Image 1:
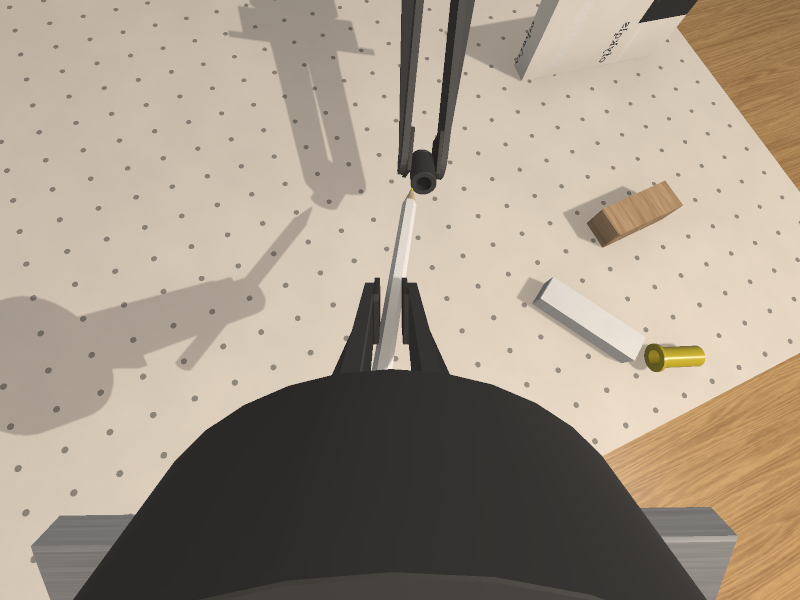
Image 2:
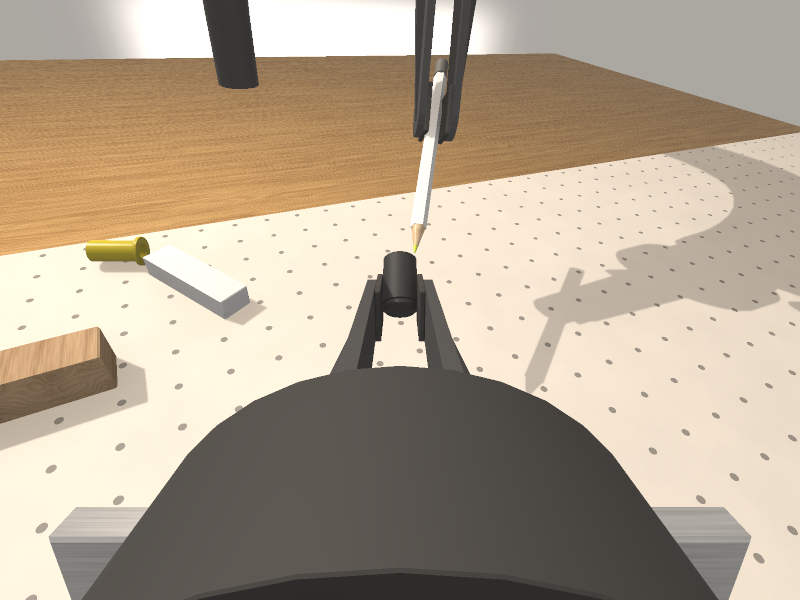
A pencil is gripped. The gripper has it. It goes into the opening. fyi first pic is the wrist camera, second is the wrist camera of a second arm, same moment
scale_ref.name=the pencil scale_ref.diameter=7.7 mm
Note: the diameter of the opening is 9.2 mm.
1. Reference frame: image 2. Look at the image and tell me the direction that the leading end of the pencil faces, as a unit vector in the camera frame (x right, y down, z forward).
[-0.14, 0.88, -0.46]

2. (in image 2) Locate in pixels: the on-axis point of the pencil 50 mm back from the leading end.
[426, 172]

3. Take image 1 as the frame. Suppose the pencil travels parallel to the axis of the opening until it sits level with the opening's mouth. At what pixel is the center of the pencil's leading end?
[411, 183]

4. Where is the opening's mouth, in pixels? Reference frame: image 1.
[423, 184]

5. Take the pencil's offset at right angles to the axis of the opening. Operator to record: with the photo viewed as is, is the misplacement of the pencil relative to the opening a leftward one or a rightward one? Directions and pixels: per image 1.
Leftward

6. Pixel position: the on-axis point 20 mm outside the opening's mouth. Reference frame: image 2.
[399, 223]

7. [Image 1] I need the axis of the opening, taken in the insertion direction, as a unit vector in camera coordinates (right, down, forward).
[-0.02, -0.77, 0.64]

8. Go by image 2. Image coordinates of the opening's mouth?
[399, 259]

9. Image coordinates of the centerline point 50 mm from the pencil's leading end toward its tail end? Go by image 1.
[402, 248]

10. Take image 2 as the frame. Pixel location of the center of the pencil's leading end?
[414, 252]

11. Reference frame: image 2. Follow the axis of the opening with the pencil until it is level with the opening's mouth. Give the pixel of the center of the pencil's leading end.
[414, 260]

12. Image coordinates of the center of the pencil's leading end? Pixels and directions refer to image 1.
[412, 188]

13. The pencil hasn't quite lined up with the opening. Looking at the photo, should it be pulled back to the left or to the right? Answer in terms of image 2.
It should be pulled back to the left.

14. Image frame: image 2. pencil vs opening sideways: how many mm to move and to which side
7 mm, left
